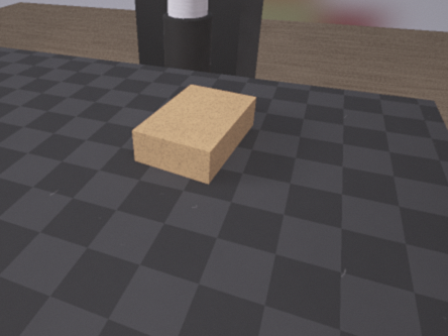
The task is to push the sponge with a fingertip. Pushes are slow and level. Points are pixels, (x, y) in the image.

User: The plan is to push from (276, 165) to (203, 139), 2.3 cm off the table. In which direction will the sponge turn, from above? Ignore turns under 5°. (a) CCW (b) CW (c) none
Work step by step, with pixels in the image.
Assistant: In the image, it goes mostly left.
The center of mass is at (198, 127). Projected to the push's height, it's at (198, 118).
The push's line passes below the center of mass.
Pushing left, below the center of mass, turns it clockwise.
Answer: b
